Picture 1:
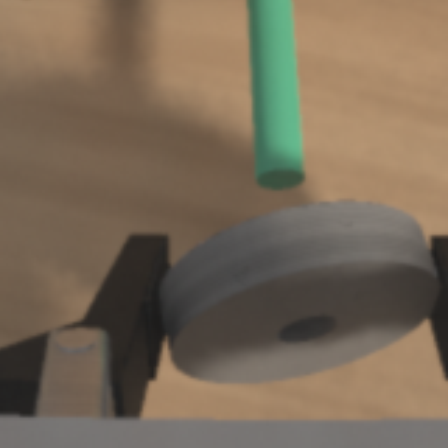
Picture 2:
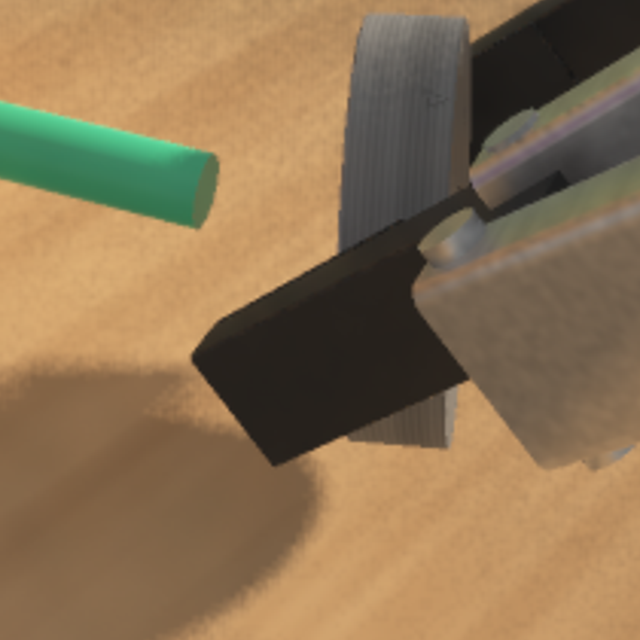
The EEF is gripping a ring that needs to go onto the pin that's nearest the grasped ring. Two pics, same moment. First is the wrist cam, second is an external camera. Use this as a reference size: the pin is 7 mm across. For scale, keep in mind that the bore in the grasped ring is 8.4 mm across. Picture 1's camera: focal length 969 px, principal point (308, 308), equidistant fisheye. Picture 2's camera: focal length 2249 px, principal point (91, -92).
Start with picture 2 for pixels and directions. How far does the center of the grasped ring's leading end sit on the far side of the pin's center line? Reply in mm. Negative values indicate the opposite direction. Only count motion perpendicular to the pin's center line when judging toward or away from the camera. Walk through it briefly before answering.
Picture 2: leading end at (358, 224), pin at (206, 191)
Picture 1: leading end at (292, 272), pin at (280, 179)
Let g be the gap along the axis, d the offset away from picture 2's camera, and s the offset downward in picture 2
s ≈ -0.5 mm
In picture 2 it looks 13.7 mm out along the axis: 0.97 g + 0.25 d = 13.7
In picture 1 it looks 0.9 mm across the axis (right is positive): 0.82 d - 0.57 s = 0.9
Solving: g = 13.9 mm, d = 0.8 mm
Answer: +0.8
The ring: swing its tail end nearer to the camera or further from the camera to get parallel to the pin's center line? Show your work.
If it were straight, the ring would be seen about 80° from end-on
It's seen about 85° from end-on
Its tail end leans 85 - 80 = 5° further from the camera, so its leading end points nearer to the camera
Answer: Nearer
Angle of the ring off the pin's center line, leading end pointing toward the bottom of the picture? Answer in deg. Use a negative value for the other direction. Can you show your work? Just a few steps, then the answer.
Leading end at (358, 224)
10 mm back along its center line: (473, 231)
If it were straight, that would be at (470, 252)
The difference has a component of 20.8 px toward the top of the picture
At about 11.56 px/mm, that's 20.8 / 11.56 = 1.8 mm
Its tail end leans asin(1.8 / 10) = 10° that way, so its leading end points toward the bottom of the picture
Answer: +10
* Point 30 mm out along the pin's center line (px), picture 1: (293, 386)
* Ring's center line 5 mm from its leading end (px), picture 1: (301, 304)
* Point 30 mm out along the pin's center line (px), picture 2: (536, 274)
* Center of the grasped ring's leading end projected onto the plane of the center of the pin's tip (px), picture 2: (209, 187)
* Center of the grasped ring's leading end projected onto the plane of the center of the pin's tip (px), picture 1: (286, 179)
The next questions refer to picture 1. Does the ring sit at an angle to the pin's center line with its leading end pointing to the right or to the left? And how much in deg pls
10° left
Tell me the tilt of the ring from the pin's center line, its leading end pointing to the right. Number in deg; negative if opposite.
-10
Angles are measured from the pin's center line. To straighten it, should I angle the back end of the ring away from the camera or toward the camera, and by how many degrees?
Away from the camera, 6 degrees
